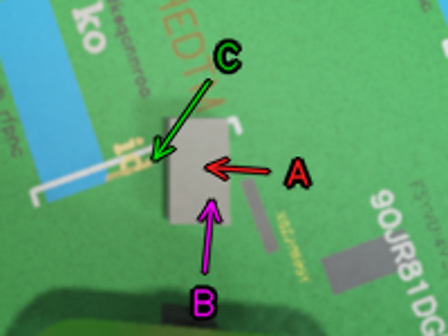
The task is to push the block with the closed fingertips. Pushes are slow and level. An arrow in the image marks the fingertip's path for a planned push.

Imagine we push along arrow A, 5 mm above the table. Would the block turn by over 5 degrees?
No.
